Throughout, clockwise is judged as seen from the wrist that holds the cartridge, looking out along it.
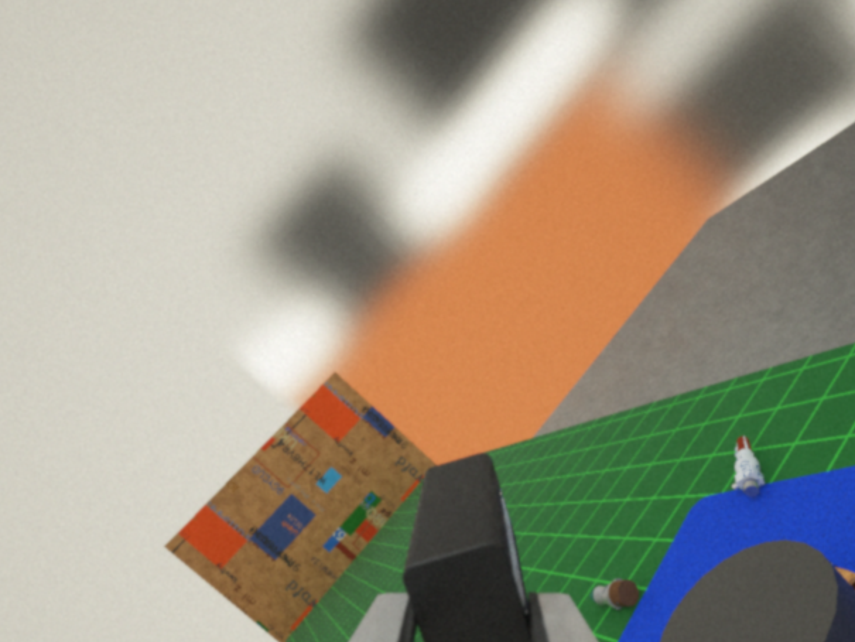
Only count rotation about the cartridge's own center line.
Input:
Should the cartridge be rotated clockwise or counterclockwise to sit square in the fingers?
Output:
clockwise
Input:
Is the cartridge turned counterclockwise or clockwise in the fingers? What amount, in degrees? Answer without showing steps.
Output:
counterclockwise, 17°
